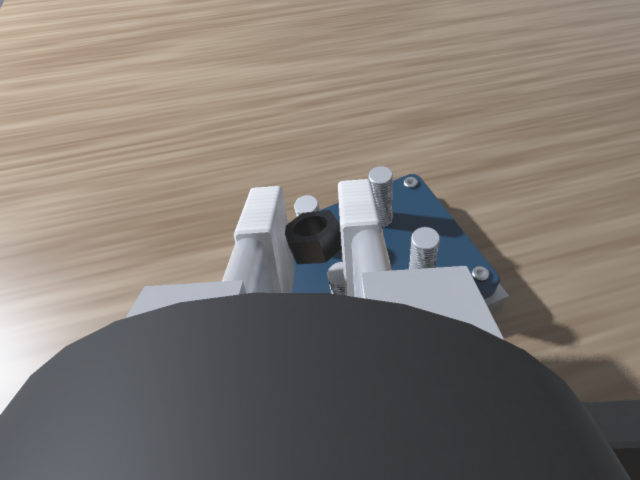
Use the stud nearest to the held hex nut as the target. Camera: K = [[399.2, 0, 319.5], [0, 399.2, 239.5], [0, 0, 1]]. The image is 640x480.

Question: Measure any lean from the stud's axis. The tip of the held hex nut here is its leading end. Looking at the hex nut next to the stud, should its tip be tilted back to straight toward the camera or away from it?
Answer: Its tip should be tilted back away from the camera.
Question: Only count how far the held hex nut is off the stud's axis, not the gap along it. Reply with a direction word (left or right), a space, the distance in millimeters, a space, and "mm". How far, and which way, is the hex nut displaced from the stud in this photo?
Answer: left 4.7 mm
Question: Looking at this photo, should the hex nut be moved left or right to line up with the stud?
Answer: It should be moved right.
